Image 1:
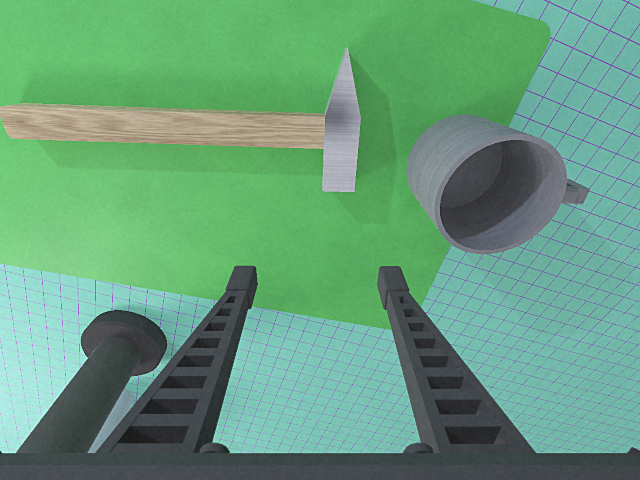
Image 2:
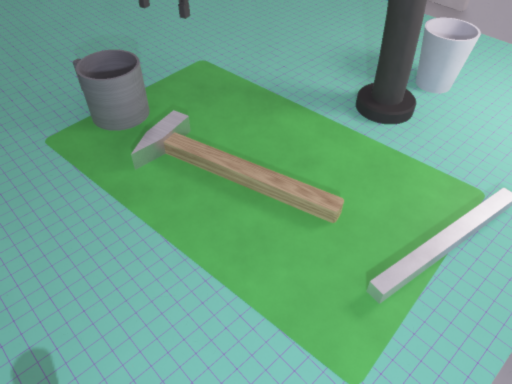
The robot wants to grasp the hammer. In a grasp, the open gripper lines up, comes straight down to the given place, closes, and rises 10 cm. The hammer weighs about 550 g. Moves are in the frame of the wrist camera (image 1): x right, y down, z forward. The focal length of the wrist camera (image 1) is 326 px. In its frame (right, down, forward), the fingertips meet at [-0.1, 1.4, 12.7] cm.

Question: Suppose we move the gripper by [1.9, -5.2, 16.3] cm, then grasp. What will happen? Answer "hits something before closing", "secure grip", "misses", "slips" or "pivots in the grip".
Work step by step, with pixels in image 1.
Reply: Open fingertips: [313, 196] and [366, 196]
Their height above the table: 1.6 cm
Way in: clear.
Between the pads: nothing. They close 0.5 cm to the side of it.
Answer: misses
